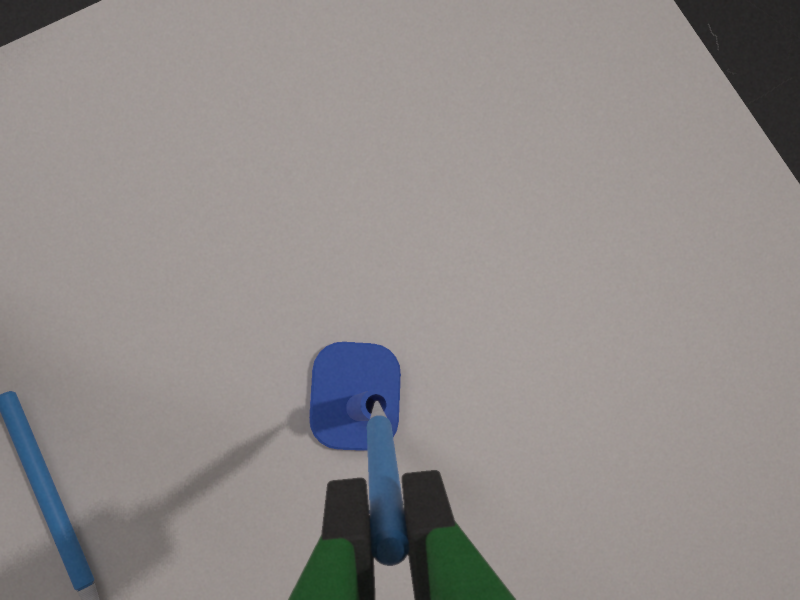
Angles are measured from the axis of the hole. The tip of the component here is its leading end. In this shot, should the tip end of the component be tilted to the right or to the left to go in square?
It should be tilted to the left.
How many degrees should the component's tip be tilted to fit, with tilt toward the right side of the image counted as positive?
-6.5°
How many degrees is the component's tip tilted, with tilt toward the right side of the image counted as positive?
6.5°
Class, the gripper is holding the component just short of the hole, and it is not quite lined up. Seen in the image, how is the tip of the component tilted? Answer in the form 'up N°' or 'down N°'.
up 16.8°
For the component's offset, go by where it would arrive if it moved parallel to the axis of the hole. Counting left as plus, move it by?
-1.0 mm
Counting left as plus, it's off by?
1.0 mm
